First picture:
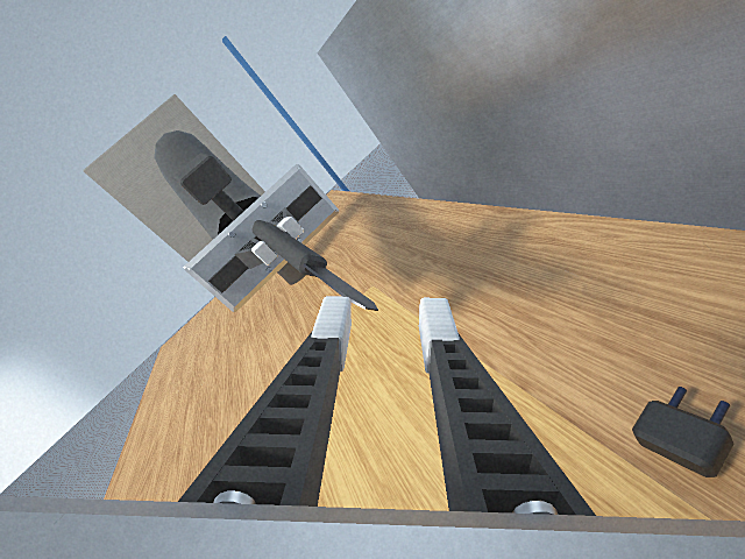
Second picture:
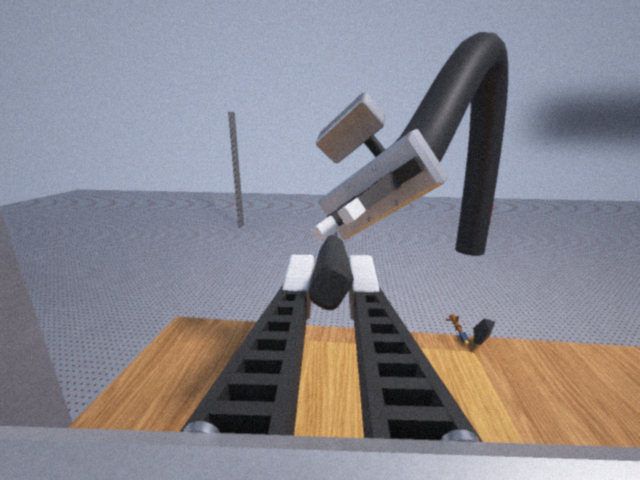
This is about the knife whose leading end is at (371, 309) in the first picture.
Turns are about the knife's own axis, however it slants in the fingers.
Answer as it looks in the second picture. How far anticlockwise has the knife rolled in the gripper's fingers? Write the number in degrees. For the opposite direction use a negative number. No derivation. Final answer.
-31

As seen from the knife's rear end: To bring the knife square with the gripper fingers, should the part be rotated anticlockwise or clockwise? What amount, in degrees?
Anticlockwise, 31°

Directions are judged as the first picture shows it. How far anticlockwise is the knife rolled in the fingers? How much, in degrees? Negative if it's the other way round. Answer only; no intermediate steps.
31
